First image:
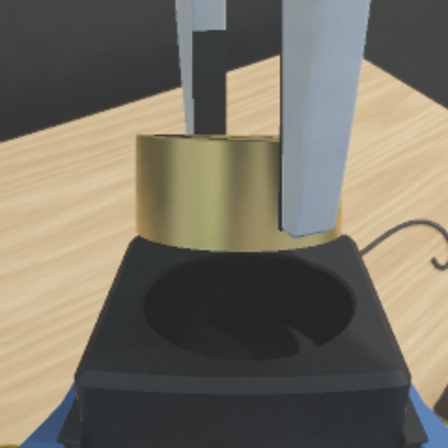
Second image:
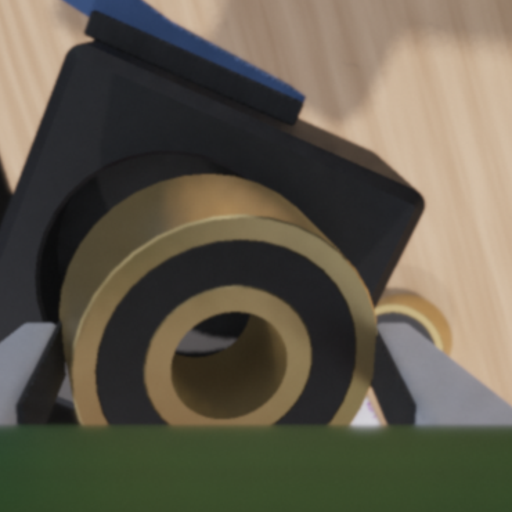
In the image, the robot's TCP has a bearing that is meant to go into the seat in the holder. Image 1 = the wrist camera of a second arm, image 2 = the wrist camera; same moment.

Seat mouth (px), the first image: (248, 298)
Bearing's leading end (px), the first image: (238, 230)
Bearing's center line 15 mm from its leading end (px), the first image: (239, 162)
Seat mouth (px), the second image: (169, 285)
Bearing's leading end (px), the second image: (200, 309)
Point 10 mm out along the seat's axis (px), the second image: (166, 301)
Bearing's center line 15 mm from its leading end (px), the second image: (220, 349)
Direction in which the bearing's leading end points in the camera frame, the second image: [-0.22, -0.38, 0.90]
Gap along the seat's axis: 14.4 mm
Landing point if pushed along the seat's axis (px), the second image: (201, 285)
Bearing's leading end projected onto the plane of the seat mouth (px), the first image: (238, 287)
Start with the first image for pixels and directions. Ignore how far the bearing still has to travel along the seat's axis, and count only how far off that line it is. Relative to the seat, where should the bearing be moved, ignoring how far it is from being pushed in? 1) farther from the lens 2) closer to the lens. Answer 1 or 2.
2
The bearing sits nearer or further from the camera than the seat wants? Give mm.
Further, 5.1 mm.
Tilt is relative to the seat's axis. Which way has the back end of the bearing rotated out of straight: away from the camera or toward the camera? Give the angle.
Away from the camera, 14°
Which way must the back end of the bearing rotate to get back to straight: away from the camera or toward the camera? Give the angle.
Toward the camera, 14°
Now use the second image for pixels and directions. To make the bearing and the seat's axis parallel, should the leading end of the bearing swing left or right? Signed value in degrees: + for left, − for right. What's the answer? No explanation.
-13
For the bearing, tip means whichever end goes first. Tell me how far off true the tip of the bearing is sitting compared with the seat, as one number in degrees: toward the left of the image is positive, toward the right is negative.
13°
